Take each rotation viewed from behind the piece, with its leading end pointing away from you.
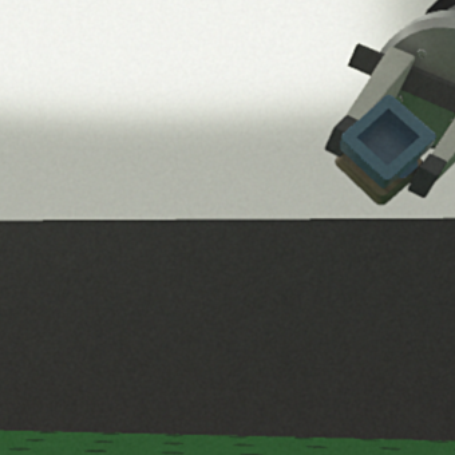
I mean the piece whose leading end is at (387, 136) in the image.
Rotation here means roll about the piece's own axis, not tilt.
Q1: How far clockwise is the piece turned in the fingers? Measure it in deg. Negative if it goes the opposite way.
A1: -17
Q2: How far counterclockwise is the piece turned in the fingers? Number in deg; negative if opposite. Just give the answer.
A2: +17
